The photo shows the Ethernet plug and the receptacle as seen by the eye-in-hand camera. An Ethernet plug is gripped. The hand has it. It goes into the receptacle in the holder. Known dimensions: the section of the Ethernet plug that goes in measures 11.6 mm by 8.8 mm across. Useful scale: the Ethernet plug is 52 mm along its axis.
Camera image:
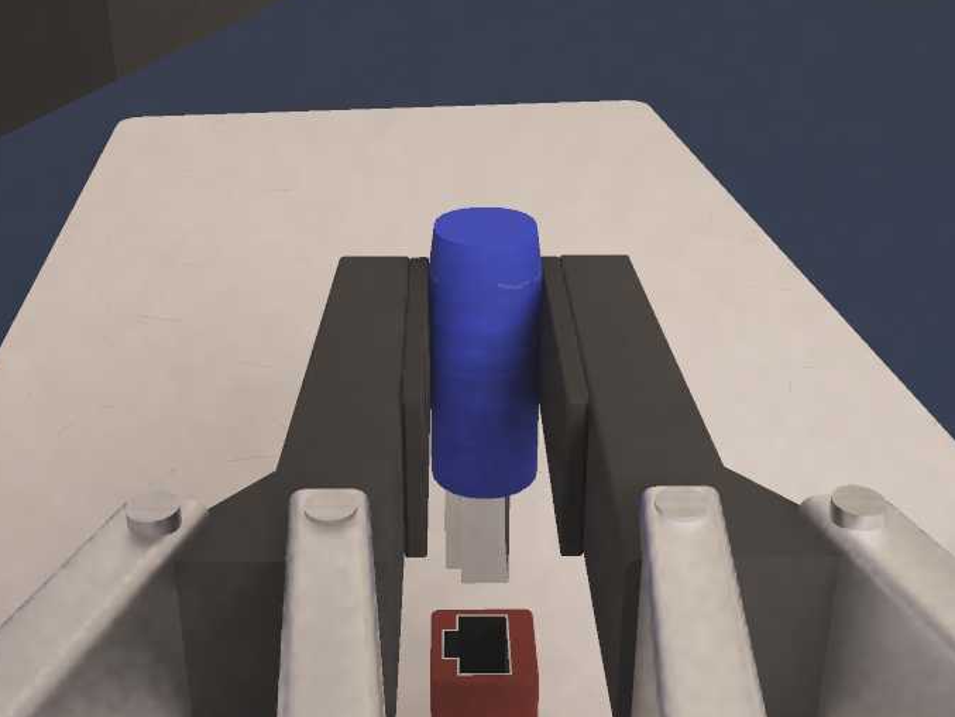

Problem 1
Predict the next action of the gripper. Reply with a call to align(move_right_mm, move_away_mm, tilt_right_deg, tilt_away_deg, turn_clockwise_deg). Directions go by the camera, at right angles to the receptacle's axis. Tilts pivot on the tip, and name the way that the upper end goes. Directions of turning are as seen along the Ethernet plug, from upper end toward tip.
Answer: align(0.0, 0.1, 0, 0, 0)
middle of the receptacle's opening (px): [483, 644]
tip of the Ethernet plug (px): [483, 558]
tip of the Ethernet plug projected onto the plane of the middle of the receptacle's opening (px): [483, 644]
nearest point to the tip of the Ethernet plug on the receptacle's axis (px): [483, 558]
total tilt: 0°
